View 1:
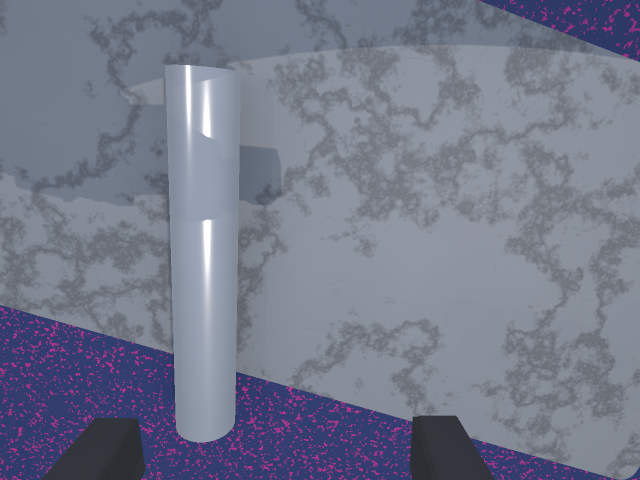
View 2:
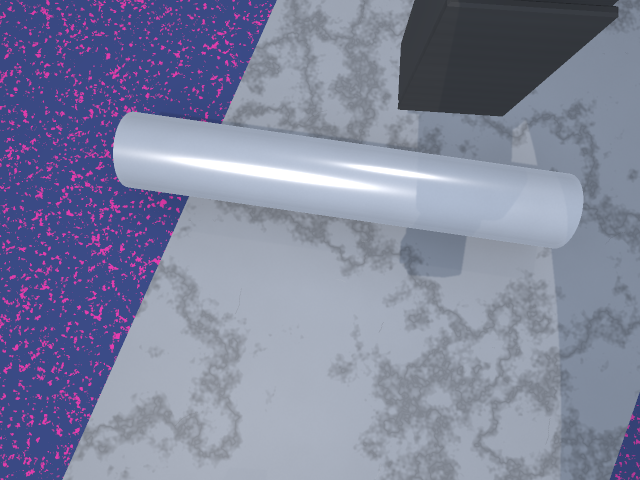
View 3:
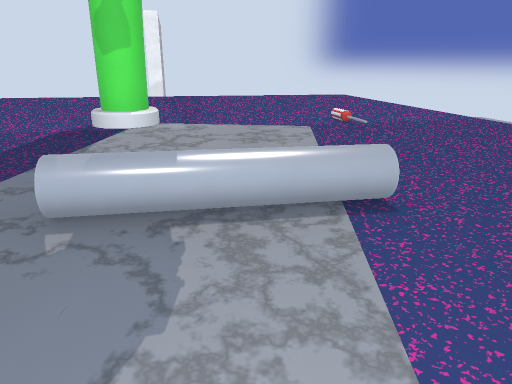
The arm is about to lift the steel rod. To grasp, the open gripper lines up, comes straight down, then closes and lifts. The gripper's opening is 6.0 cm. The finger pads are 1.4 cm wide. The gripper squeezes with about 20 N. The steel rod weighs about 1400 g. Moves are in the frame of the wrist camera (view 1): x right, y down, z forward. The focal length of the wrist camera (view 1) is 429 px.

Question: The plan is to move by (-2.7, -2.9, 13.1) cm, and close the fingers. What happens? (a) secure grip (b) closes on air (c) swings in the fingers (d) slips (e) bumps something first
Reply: e

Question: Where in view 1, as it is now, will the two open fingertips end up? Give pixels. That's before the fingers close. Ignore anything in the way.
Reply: (192, 271) and (306, 270)
